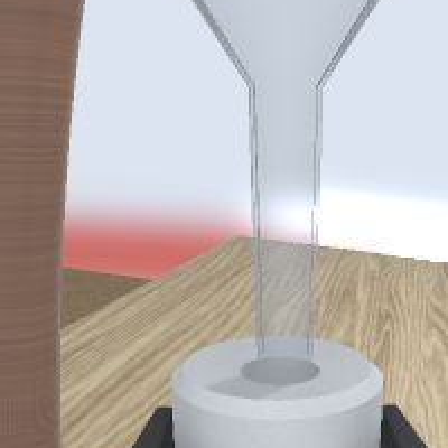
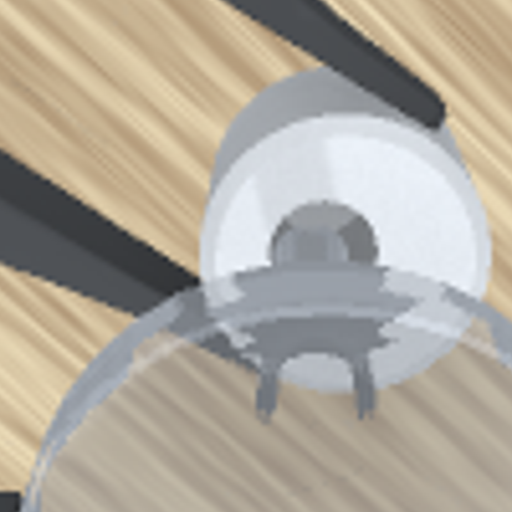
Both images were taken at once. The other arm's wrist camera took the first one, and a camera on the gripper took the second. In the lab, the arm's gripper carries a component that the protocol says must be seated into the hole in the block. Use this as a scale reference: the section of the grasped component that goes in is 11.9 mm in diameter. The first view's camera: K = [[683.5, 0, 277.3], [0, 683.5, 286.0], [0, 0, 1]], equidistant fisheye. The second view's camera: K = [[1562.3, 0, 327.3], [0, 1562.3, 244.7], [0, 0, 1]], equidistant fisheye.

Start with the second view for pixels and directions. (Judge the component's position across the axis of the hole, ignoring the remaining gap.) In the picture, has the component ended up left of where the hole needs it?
Yes
